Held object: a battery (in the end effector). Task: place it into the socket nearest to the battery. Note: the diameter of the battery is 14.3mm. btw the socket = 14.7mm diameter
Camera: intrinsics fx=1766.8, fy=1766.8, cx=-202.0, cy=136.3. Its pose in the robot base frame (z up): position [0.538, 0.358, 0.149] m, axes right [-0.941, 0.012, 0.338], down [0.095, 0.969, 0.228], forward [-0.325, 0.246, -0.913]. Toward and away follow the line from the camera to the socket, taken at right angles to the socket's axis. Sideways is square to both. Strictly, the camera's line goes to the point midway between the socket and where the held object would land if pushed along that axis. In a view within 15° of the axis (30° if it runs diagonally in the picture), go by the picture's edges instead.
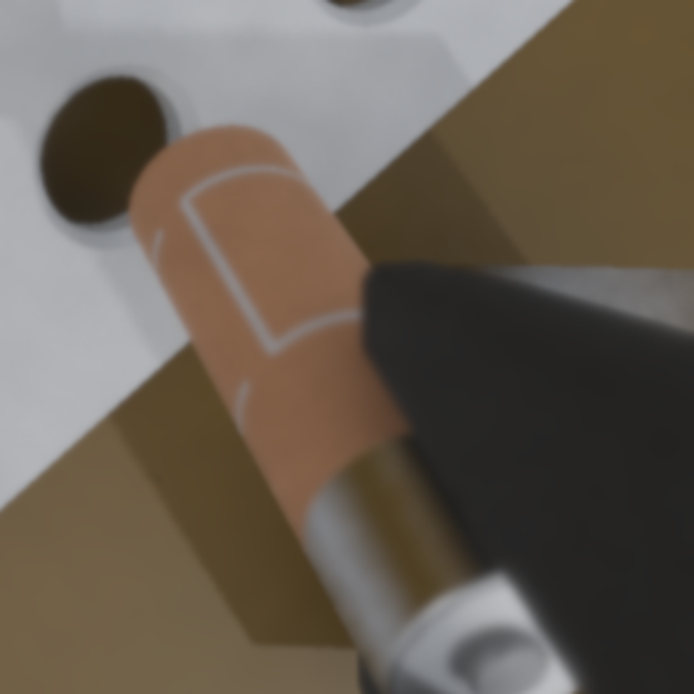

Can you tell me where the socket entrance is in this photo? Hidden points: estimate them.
(119, 158)
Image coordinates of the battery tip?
(211, 195)
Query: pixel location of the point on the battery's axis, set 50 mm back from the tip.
(501, 659)
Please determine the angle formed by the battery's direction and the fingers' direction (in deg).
19°
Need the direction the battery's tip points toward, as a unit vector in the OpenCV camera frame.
[-0.15, -0.52, 0.84]
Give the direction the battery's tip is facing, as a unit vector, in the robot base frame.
[-0.18, -0.30, -0.94]
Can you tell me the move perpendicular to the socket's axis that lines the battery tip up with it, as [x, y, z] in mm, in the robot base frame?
[0.9, 0.0, 0.0]
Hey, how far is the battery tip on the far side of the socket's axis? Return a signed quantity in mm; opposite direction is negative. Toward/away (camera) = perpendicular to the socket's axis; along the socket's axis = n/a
0.8
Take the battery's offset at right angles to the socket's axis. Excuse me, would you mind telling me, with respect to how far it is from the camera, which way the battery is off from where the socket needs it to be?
Too far from the camera
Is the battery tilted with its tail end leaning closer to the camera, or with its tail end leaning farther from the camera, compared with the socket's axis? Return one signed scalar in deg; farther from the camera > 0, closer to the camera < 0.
-1
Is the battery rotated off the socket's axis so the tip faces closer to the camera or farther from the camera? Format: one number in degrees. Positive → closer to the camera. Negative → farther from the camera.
-1
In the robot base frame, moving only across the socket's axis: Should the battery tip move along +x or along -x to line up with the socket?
+x
